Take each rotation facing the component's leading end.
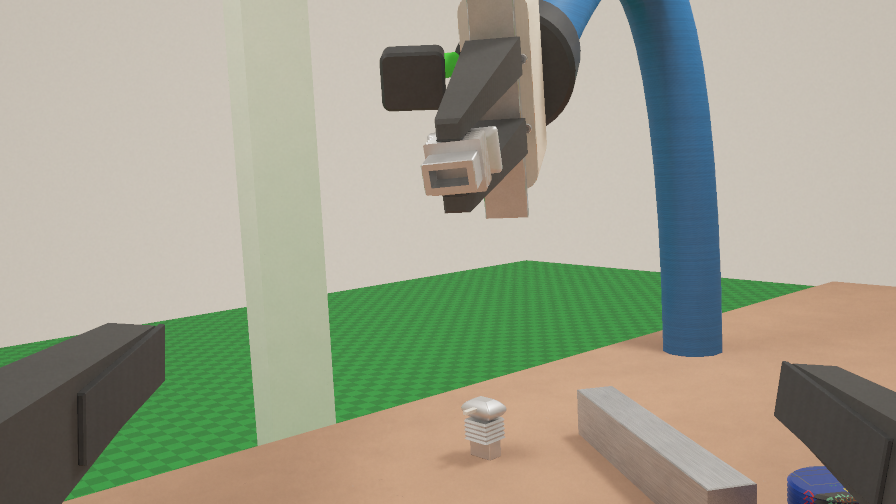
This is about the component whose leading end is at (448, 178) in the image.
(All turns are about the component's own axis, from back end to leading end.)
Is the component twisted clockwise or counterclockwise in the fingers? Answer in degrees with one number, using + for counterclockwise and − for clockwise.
3
